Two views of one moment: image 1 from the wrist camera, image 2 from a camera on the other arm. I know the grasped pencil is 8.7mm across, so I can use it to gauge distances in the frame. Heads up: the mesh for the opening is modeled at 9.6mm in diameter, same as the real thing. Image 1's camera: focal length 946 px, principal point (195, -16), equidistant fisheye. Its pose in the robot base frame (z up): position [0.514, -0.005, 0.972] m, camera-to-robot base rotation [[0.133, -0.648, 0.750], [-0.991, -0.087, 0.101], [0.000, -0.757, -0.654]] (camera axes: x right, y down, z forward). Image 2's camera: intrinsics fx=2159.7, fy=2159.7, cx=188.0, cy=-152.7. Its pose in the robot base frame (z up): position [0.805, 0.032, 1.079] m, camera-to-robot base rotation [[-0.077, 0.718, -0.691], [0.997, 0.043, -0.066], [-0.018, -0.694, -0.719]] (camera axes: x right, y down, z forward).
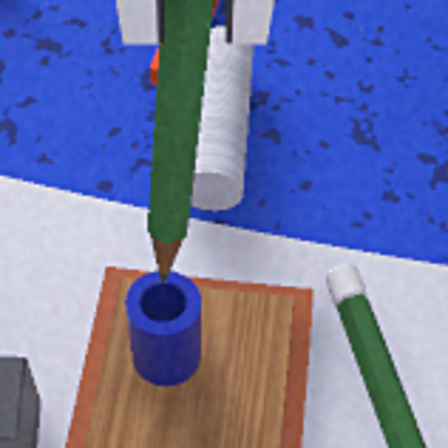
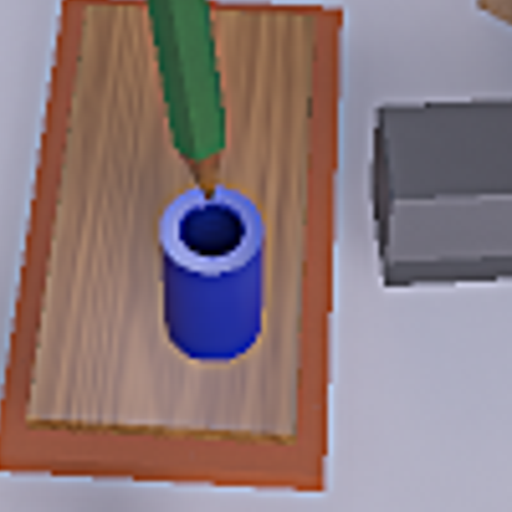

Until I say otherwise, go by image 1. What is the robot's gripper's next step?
Tilt the grasped pencil's top 5° left and 4° closer to the camera, pivoting on its bottom. Then guide it straight in.
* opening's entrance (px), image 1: (163, 301)
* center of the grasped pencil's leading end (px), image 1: (163, 282)
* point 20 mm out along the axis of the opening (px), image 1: (160, 251)
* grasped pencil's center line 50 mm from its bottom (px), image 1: (178, 109)
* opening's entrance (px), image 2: (211, 229)
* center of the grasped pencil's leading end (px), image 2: (210, 200)
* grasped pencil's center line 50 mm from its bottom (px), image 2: (180, 14)
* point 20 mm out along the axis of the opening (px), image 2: (210, 153)
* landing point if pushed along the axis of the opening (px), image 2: (210, 229)
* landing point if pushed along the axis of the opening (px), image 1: (164, 301)
